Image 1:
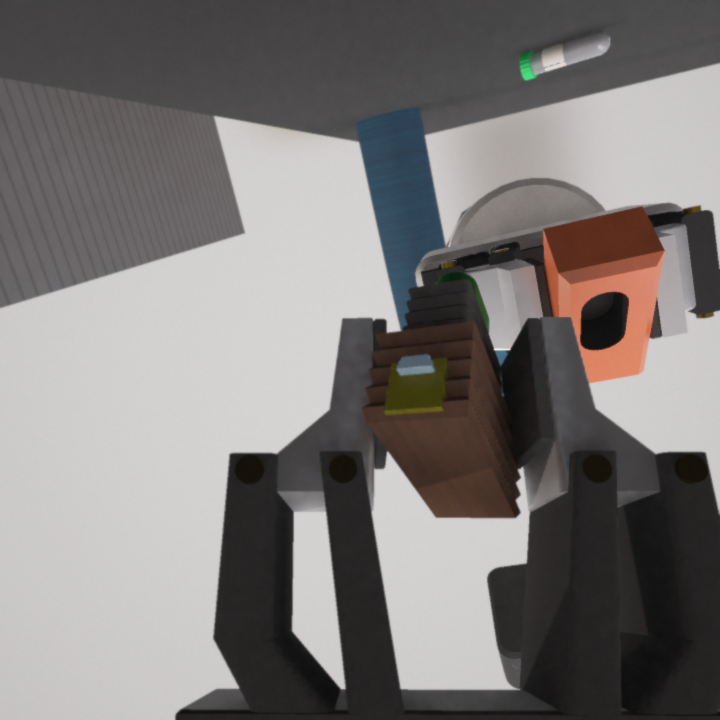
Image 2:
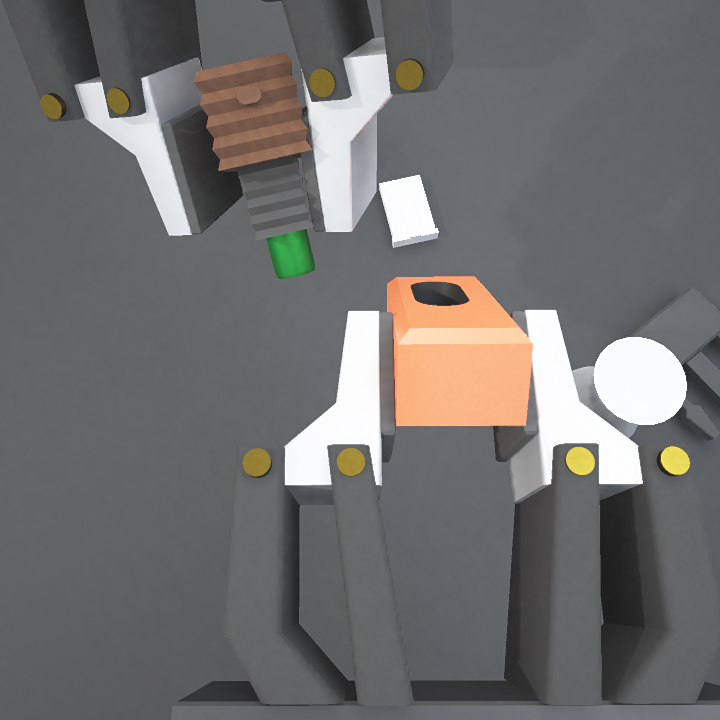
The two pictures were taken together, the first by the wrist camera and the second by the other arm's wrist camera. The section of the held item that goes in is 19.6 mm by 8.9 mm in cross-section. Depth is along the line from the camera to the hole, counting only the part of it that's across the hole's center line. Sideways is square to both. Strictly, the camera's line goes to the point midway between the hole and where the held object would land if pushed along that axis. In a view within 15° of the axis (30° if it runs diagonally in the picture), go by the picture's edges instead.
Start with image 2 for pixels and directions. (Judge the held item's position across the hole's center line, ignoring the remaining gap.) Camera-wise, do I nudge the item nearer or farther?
nearer
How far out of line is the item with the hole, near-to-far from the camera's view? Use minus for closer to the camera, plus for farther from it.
+18.4 mm
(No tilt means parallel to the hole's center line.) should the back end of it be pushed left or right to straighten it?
right
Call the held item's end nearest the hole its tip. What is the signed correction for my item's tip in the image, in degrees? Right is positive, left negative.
-11.8°
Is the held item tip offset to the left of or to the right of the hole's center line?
Left
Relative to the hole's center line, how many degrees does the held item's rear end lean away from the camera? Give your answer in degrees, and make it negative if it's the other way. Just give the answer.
1.0
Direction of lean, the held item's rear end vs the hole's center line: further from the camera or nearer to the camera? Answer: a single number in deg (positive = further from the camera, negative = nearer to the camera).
1.0
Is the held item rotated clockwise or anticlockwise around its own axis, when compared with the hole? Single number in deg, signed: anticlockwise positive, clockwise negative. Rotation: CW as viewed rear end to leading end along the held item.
6.9
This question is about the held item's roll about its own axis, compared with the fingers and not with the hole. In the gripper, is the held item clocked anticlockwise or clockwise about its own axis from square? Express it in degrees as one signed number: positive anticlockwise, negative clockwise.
21.6
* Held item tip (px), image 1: (463, 302)
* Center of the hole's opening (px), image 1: (603, 322)
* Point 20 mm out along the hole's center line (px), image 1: (631, 395)
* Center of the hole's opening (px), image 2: (438, 292)
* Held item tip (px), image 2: (296, 269)
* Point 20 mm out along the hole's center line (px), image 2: (442, 188)
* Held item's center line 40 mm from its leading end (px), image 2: (248, 81)
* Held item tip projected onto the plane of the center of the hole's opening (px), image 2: (296, 275)
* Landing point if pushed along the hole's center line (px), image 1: (462, 298)
